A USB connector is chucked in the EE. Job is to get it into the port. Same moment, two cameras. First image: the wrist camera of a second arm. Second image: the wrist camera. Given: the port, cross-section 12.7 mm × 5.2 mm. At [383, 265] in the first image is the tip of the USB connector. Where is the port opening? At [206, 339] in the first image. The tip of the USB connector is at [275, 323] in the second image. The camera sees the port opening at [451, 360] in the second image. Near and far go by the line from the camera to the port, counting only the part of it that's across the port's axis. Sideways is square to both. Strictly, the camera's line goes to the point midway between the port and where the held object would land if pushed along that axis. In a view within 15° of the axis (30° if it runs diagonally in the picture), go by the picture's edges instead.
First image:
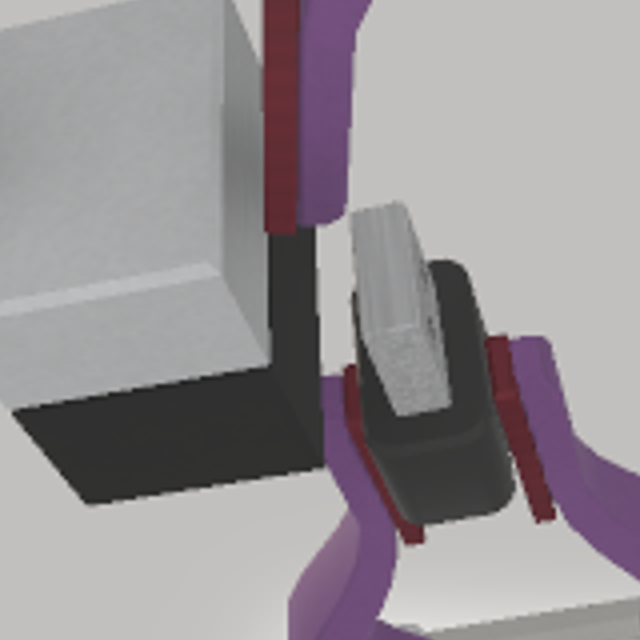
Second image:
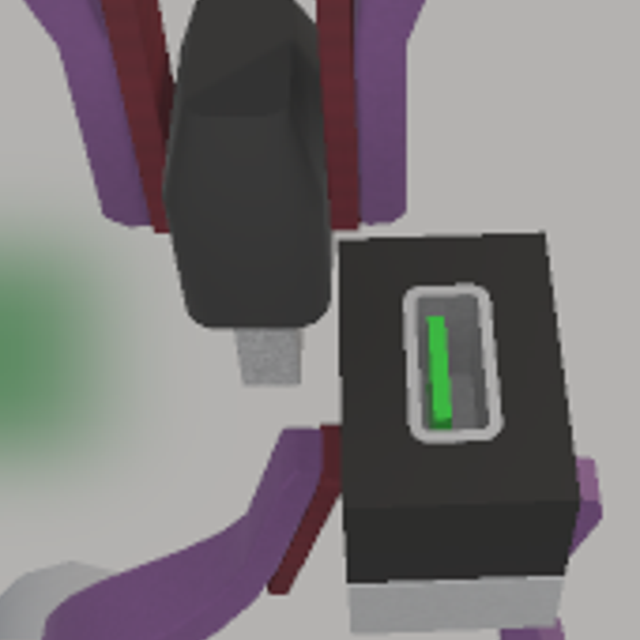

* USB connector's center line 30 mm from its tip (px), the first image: [458, 456]
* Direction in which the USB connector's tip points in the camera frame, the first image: [-0.28, -0.61, -0.74]
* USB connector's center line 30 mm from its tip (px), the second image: [241, 55]
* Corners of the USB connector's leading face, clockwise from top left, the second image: [251, 264], [306, 264], [300, 387], [242, 388]
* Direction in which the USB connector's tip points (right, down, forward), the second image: [-0.01, 0.62, 0.78]
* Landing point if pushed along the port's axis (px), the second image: [275, 325]
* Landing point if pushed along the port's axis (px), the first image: [382, 264]
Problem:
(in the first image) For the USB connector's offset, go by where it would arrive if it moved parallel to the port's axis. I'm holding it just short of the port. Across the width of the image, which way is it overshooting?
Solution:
To the right.
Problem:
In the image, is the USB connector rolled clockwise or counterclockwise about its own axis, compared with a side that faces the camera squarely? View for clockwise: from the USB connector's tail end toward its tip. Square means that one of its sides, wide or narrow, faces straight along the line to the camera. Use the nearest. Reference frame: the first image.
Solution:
Counterclockwise
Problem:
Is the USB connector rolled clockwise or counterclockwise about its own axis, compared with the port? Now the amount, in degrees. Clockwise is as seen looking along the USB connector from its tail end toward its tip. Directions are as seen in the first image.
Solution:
Clockwise, 1.8°
